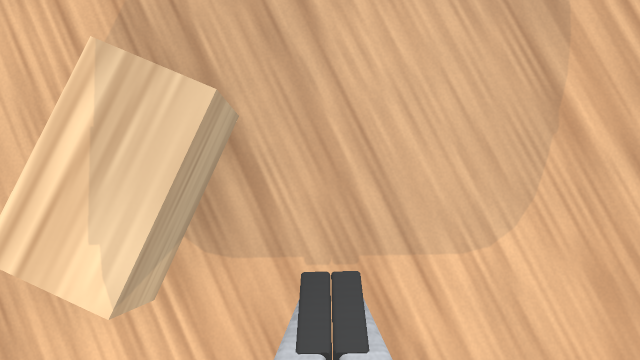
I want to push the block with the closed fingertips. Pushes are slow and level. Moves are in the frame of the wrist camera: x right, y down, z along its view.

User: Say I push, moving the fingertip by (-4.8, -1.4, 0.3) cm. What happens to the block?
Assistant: It slides, and turns clockwise by about 30° (seen from above).
